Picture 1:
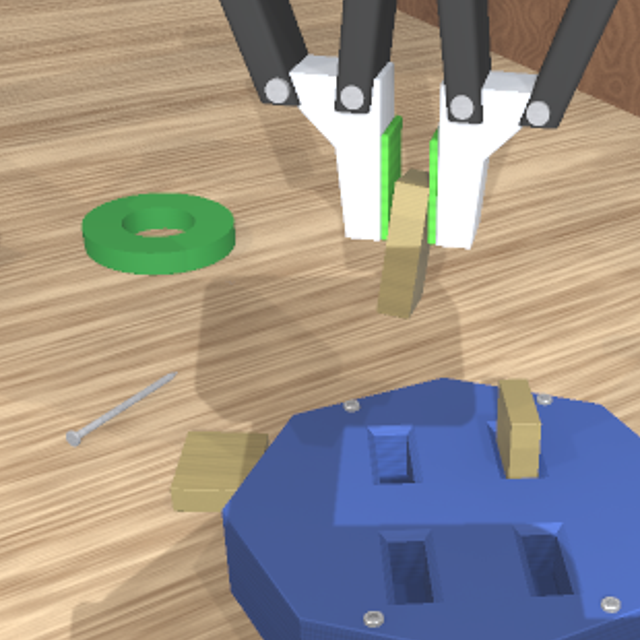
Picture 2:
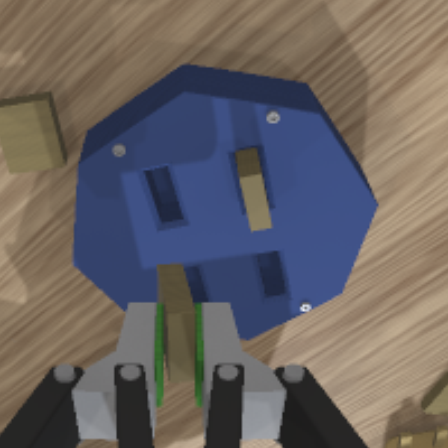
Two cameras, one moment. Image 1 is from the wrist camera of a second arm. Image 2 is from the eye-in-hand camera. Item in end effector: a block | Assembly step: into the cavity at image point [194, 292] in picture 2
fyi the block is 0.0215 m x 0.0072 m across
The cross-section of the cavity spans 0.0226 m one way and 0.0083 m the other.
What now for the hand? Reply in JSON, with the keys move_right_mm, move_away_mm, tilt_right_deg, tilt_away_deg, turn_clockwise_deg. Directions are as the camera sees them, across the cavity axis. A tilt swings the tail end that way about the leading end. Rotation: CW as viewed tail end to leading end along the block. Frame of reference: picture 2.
{"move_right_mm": 7.9, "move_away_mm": 38.3, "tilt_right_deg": -7, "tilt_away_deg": 14, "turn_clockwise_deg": -14}
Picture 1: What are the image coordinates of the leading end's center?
[399, 305]
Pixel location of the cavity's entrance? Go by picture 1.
[410, 565]
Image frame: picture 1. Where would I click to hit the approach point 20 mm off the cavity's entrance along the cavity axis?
[410, 490]
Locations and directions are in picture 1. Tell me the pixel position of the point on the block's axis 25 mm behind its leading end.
[417, 191]
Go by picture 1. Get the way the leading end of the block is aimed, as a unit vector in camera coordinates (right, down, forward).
[-0.20, 0.89, 0.42]
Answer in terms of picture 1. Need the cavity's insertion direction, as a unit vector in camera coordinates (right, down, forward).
[-0.06, 0.78, 0.62]
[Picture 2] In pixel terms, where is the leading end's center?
[170, 296]
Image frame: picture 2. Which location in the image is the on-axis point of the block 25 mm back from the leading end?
[180, 343]
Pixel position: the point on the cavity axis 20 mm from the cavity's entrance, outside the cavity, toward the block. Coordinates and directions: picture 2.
[195, 330]
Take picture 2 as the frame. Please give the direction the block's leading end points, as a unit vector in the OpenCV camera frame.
[-0.12, -0.45, 0.89]
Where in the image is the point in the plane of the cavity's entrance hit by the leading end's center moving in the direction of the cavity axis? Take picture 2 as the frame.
[171, 211]
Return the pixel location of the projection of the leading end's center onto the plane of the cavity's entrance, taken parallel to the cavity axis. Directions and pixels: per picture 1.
[400, 466]
